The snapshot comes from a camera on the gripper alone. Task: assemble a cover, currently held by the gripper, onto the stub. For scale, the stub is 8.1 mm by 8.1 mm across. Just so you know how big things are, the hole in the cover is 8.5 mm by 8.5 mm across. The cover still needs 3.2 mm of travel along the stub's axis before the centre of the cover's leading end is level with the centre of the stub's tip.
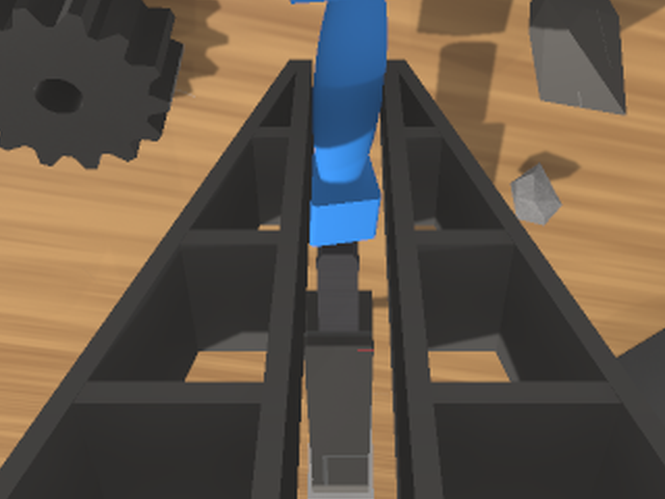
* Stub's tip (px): [337, 242]
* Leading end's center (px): [336, 217]
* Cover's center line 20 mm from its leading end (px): [343, 145]
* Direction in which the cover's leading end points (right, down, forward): [-0.07, 0.73, 0.68]
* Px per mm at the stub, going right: 5.2
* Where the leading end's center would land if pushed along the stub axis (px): [336, 227]

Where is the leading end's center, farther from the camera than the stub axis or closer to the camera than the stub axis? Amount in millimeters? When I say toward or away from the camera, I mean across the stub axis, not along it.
3.6 mm farther

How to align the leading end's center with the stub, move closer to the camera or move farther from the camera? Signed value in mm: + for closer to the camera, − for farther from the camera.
3.6

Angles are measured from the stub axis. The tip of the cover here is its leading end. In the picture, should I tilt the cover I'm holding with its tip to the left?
No

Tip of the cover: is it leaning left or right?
Left.

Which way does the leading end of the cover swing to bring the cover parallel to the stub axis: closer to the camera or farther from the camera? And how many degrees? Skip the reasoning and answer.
0°

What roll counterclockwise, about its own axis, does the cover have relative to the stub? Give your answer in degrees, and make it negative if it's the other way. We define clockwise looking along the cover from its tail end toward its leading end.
12

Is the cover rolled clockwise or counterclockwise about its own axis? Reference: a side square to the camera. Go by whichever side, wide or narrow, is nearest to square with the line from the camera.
Counterclockwise

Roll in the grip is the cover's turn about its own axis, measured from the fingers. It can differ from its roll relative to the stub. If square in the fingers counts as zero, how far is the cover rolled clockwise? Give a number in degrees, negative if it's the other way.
-12
